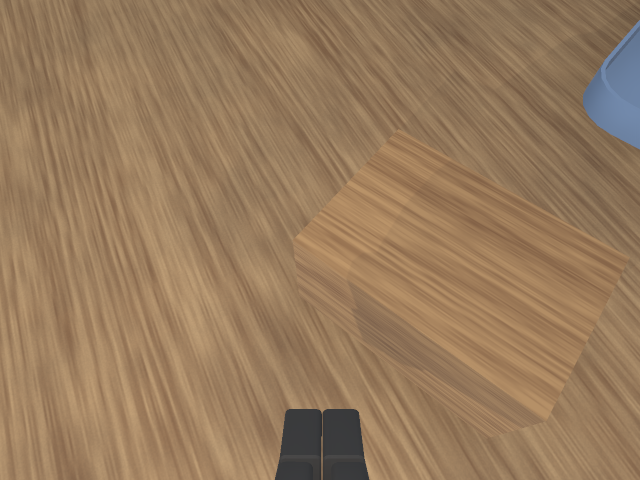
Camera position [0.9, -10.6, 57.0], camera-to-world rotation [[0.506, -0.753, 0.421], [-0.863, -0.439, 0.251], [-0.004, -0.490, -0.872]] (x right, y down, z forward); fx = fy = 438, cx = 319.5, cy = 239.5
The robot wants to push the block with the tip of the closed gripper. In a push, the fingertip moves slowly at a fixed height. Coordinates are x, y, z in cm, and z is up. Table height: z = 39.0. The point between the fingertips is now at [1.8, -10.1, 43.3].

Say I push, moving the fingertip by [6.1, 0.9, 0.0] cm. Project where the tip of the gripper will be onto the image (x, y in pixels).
[388, 262]

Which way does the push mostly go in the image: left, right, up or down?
up

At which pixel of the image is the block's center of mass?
[441, 279]

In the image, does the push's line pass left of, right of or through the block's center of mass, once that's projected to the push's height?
Left of it

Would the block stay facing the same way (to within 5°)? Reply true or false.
false

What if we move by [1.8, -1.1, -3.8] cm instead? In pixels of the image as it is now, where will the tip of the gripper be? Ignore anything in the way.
[371, 422]

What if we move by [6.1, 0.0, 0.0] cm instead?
[411, 274]
